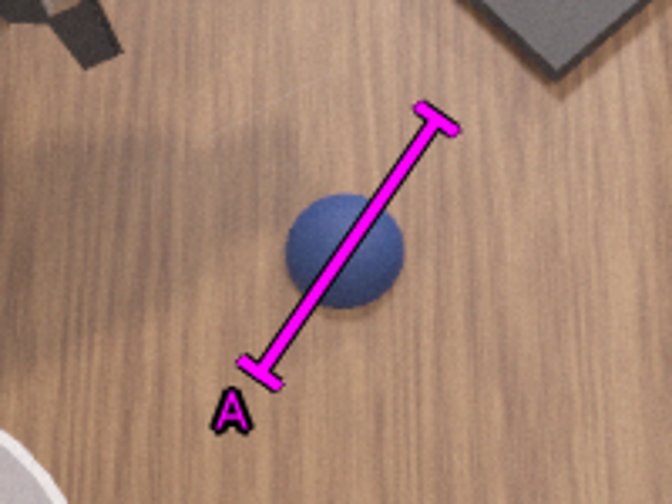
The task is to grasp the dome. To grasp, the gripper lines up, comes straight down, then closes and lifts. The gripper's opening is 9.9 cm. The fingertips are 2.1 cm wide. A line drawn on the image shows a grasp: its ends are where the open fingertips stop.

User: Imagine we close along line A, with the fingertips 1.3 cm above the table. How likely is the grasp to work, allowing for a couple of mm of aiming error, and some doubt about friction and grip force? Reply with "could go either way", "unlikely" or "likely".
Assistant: unlikely
